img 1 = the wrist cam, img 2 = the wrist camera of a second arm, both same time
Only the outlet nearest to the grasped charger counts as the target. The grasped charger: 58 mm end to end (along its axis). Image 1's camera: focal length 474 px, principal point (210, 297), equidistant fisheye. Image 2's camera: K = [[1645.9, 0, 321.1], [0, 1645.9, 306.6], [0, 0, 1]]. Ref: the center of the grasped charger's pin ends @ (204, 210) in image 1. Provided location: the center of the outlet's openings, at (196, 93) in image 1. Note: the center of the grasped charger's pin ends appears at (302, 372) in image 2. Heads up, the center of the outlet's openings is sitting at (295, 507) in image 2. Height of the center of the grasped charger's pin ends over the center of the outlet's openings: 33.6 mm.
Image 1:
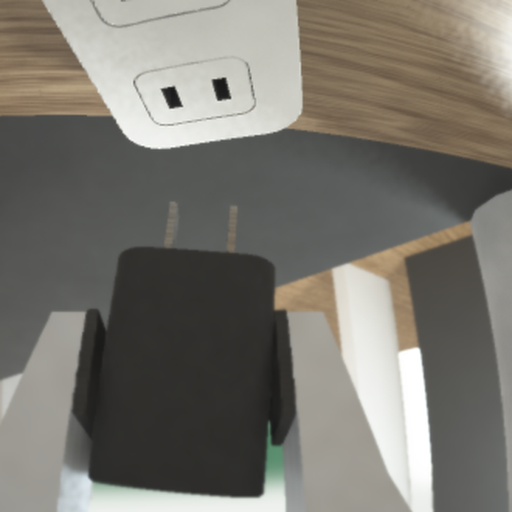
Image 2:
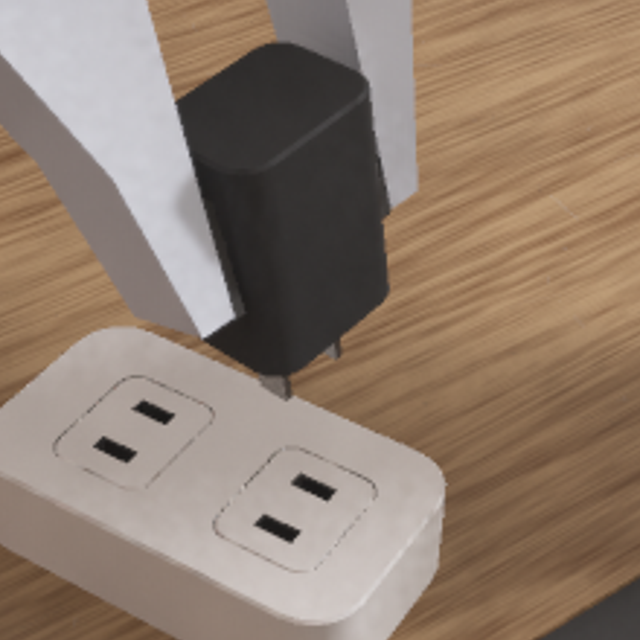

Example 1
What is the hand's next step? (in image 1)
Swing the grasped charger's tail end 7 deg right and 3 deg away from the camera, pivoting on its leading end. Roll it 11 deg counterclockwise, as seen from its tail end. Then slide it straight in.

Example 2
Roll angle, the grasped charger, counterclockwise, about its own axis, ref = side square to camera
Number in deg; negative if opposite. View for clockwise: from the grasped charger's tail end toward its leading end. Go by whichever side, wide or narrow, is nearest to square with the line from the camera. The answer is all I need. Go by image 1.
3
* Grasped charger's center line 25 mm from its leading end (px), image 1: (192, 320)
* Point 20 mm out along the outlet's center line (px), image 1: (199, 158)
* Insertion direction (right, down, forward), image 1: [-0.05, -0.96, 0.29]
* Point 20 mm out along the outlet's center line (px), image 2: (298, 430)
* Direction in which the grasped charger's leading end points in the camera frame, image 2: [0.10, 0.73, 0.67]
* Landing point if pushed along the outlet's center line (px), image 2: (297, 506)
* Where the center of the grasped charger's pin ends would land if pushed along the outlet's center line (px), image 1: (198, 93)

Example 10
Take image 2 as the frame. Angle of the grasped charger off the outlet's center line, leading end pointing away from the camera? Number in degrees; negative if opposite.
3
